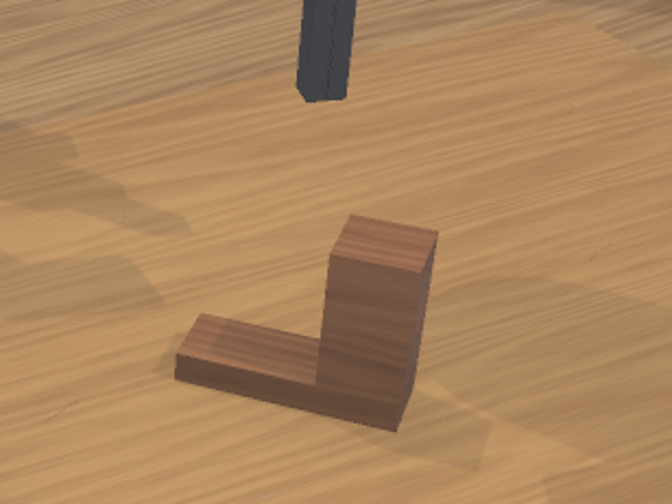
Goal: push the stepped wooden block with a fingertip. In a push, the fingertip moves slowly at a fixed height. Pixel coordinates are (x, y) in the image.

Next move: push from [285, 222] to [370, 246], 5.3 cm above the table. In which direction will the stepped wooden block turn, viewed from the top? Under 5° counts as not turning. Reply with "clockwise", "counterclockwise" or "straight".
clockwise

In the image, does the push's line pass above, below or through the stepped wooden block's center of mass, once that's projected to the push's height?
Above it

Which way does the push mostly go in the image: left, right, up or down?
right
